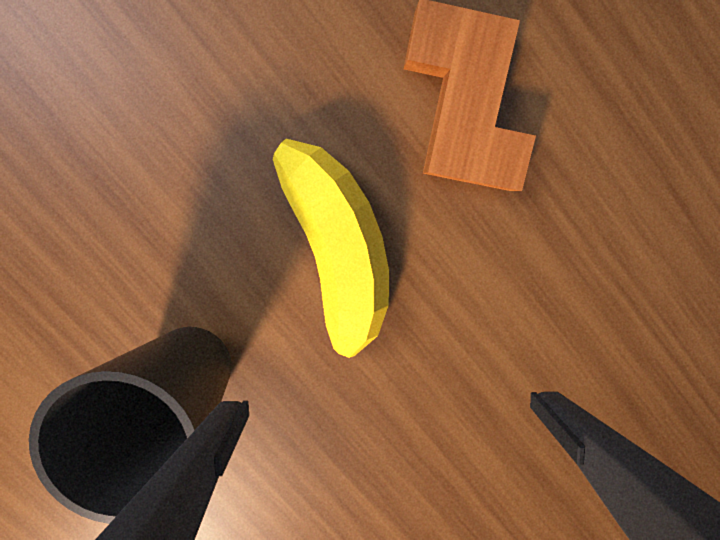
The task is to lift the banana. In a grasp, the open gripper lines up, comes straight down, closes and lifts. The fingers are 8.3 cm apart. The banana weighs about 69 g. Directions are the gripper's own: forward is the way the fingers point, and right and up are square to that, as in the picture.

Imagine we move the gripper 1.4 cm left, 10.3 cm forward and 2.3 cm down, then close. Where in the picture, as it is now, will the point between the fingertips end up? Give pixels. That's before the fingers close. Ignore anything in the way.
(347, 353)

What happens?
A finger catches its edge, and pushes it aside.

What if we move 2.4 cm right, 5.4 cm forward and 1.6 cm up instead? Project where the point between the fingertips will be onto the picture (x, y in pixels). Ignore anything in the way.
(437, 303)

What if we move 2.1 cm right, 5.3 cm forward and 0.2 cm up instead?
(429, 336)

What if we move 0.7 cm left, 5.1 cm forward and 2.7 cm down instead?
(362, 405)
